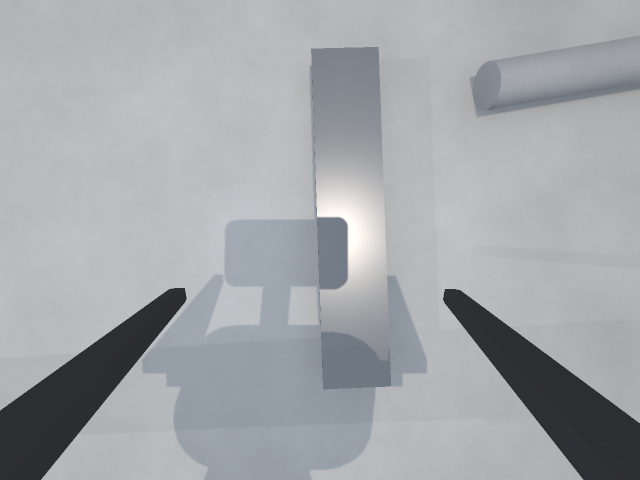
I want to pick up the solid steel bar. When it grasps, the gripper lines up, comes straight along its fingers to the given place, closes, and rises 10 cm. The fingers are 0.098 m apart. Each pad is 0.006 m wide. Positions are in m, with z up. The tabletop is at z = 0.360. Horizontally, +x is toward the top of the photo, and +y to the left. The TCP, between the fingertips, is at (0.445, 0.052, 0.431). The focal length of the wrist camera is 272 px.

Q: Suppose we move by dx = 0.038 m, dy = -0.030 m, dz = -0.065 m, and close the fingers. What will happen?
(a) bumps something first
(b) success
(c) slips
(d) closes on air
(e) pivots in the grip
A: b
